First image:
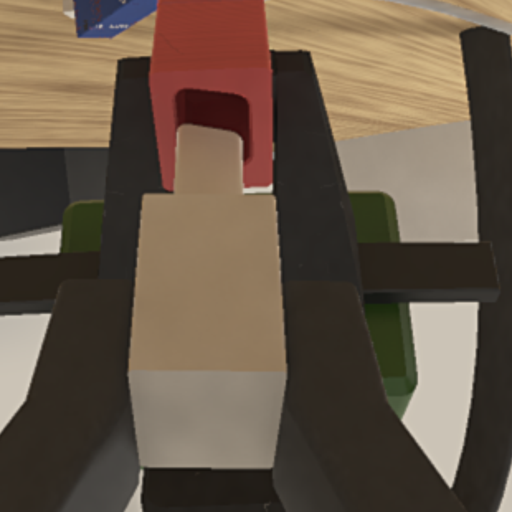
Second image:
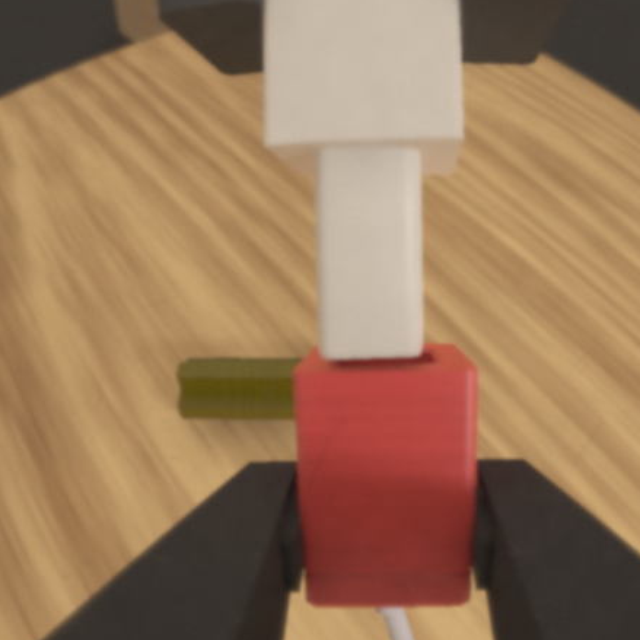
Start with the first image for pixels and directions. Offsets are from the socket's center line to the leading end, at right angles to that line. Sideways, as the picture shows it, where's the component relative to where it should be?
Too far left
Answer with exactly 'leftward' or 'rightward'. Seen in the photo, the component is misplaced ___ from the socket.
leftward
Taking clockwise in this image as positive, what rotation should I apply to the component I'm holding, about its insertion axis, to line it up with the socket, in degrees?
-4°
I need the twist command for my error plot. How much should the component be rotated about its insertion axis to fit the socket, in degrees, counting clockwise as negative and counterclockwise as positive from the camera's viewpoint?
4°
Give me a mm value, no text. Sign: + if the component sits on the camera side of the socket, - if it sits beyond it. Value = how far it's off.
-5
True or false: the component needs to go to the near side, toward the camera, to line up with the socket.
True
